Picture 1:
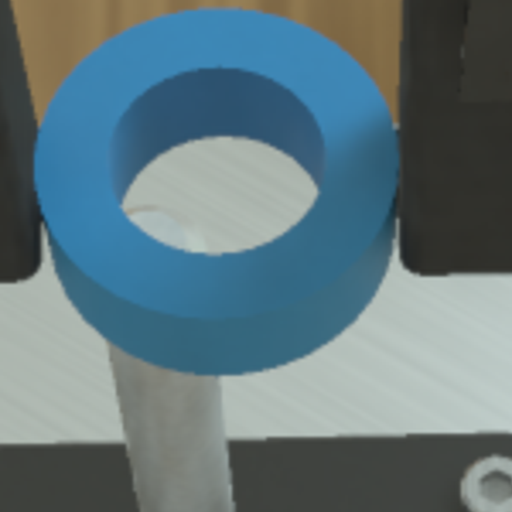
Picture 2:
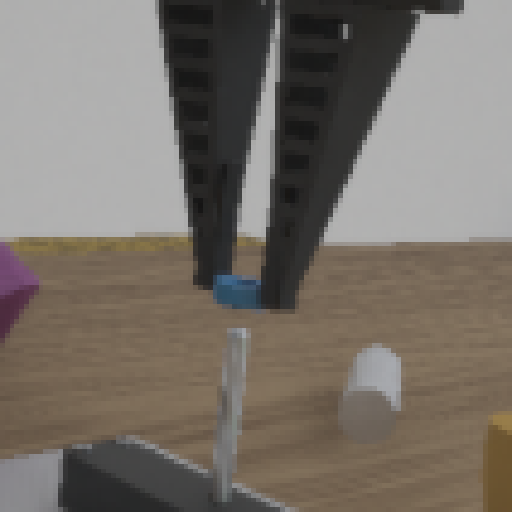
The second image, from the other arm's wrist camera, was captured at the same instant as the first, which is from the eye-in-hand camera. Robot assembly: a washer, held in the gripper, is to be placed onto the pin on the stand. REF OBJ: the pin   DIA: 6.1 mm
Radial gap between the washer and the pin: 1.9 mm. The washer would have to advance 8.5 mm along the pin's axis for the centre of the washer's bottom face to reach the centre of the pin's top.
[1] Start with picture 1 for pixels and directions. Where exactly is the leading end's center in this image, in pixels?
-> (222, 225)
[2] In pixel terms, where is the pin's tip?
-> (147, 245)
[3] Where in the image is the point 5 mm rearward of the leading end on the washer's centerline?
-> (217, 165)
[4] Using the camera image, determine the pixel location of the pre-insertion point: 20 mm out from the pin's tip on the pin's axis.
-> (111, 3)
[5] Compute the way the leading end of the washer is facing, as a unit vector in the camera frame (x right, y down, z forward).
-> [0.00, 0.37, 0.93]
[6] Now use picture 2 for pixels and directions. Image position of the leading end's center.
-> (243, 303)
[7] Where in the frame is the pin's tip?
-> (239, 330)
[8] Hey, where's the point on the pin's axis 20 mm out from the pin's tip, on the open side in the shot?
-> (248, 256)
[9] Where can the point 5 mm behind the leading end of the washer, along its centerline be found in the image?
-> (245, 284)
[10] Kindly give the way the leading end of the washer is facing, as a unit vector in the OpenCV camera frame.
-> [-0.12, 0.98, 0.14]
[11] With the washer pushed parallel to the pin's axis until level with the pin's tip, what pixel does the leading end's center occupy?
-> (239, 335)
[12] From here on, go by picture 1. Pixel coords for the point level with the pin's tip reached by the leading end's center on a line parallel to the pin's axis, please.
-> (230, 314)
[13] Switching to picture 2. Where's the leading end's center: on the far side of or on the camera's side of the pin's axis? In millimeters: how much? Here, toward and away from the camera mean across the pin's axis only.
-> camera's side, 6 mm
